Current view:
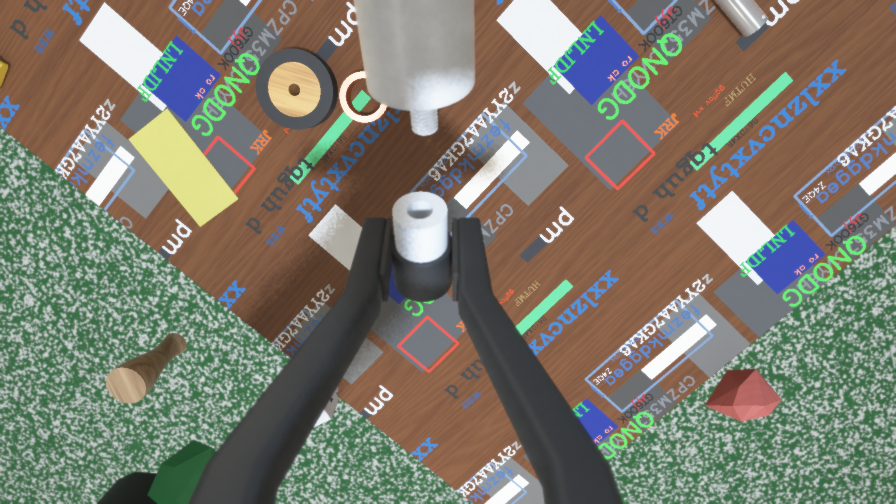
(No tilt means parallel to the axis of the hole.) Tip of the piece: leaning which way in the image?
Right
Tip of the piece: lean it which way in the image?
Left
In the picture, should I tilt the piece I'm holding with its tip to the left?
Yes
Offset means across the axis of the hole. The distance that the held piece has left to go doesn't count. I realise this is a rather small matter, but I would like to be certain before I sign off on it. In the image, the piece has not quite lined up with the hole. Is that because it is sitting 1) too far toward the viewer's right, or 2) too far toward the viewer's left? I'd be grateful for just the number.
1
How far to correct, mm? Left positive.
2 mm
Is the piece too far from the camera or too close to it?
Too close to the camera, by 3 mm.
